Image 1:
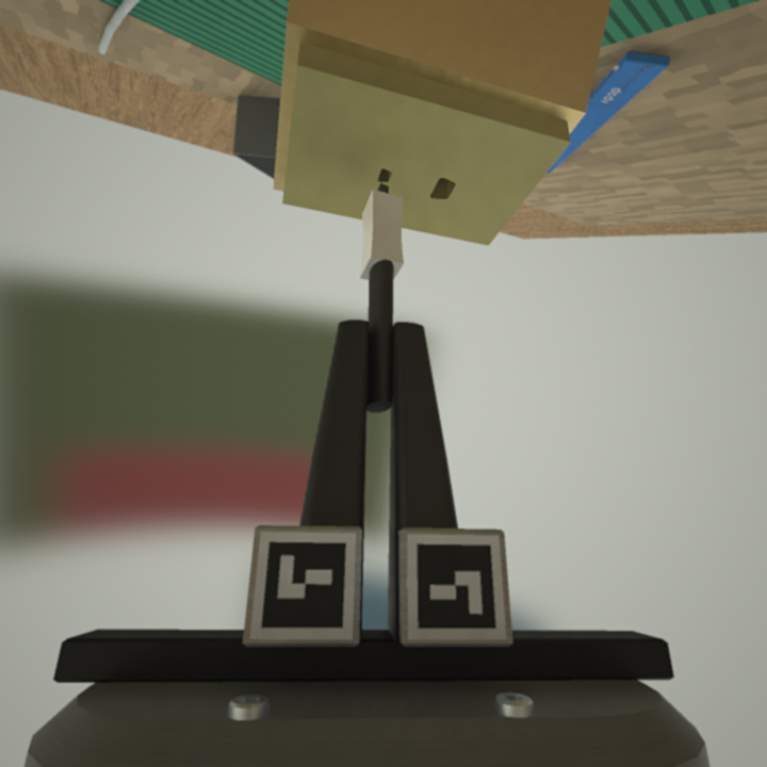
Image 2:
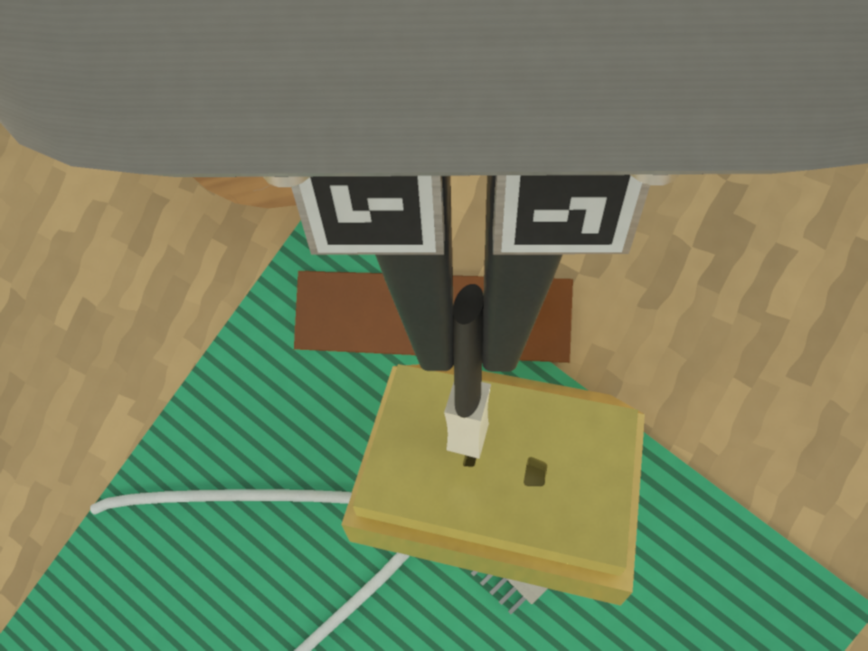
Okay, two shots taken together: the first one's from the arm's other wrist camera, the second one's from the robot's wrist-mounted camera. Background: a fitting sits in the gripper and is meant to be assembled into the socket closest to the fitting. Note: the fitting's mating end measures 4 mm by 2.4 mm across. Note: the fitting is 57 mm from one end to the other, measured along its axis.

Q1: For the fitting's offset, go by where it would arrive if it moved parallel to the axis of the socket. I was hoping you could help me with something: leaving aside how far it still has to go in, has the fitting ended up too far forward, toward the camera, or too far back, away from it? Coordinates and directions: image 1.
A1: forward
